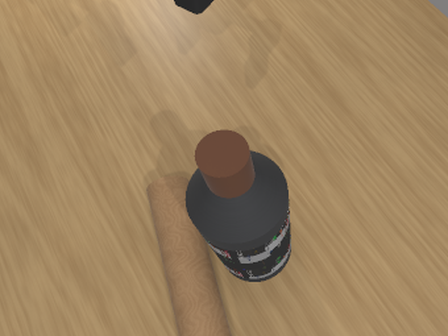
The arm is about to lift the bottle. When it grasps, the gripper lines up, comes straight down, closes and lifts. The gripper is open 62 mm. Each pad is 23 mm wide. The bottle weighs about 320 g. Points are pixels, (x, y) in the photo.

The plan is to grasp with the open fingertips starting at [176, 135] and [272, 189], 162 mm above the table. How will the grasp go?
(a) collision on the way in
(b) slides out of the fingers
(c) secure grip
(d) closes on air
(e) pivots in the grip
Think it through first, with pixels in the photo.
Way in: clear.
The fingers overlap it by 7 mm from their tips.
Width at the pads: 27 mm
Once gripped, the pads press on it head-on.
Weight: about 320 g
Center of mass: [246, 220], 2 mm horizontally from the middle of where it's gripped
The pads can hold that.
Answer: c
